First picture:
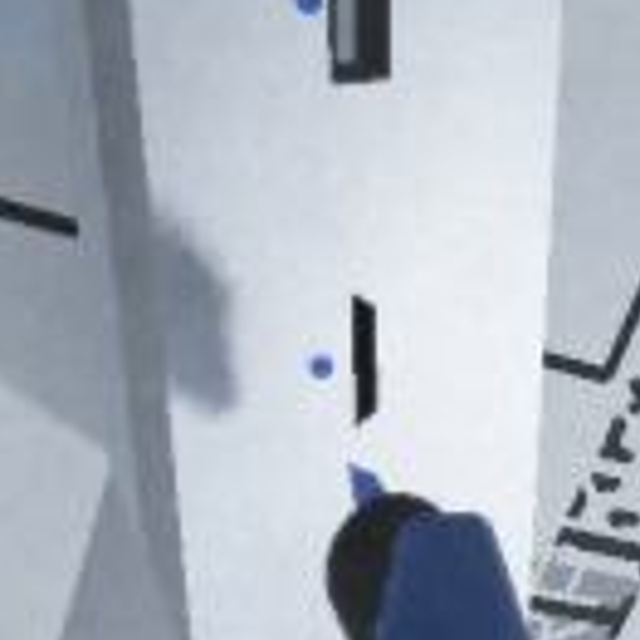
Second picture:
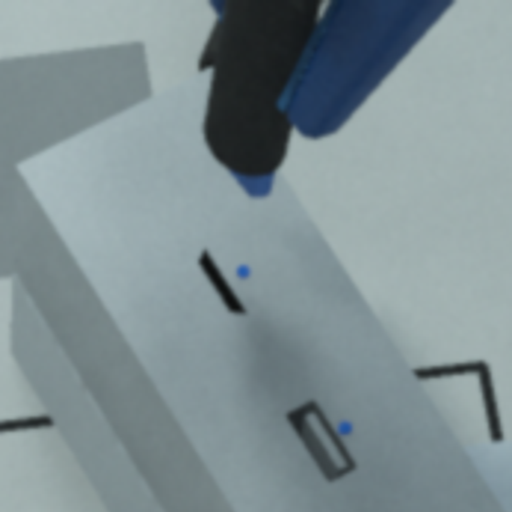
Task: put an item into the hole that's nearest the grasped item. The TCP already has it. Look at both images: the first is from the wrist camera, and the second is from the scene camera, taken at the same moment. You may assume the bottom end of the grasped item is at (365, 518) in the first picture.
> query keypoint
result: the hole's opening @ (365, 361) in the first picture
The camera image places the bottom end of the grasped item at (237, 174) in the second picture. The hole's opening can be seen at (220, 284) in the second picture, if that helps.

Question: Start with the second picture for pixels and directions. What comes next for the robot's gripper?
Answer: Roll the item 7° clockwise, as seen from its back end. Shift the item 7.5 mm nearer to the camera. Then push it straight in.
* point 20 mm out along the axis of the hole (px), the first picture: (438, 465)
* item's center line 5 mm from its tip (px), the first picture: (382, 548)
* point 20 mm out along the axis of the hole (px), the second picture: (231, 205)
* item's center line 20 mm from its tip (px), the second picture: (255, 86)
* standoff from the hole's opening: 16.3 mm
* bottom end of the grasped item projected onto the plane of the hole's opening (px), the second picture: (228, 239)
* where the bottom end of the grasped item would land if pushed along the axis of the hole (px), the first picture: (313, 430)

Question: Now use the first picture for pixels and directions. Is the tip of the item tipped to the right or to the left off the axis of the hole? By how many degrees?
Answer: right, 2°
